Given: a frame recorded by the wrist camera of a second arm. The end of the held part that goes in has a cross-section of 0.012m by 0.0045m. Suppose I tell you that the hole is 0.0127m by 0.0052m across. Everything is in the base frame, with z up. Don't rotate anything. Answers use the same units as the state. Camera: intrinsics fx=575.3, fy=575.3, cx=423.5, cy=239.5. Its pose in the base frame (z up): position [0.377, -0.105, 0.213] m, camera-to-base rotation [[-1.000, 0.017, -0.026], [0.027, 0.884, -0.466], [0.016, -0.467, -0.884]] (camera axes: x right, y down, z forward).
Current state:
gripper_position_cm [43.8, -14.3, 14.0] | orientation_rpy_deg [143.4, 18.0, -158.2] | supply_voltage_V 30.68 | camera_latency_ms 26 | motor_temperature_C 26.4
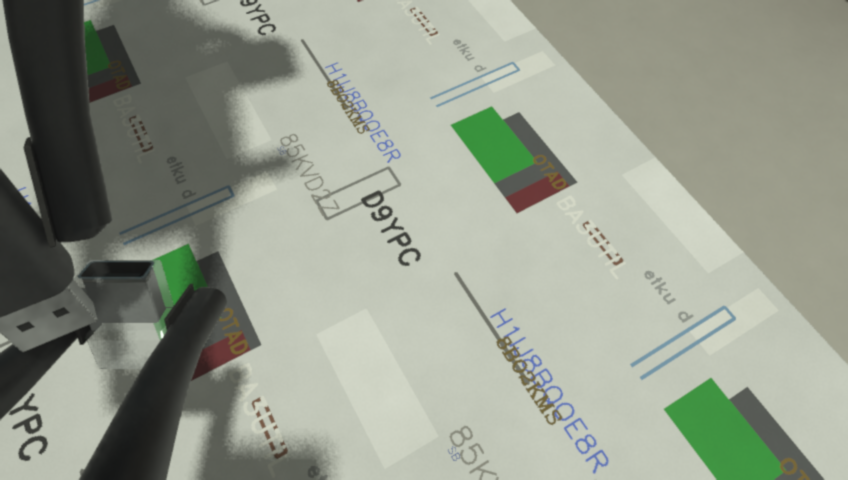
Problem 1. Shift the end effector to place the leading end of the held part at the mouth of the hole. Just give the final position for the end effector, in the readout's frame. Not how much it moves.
[43.8, -16.0, 12.7]

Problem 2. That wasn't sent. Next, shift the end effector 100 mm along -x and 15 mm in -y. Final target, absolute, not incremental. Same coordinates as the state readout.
[33.8, -15.8, 14.0]
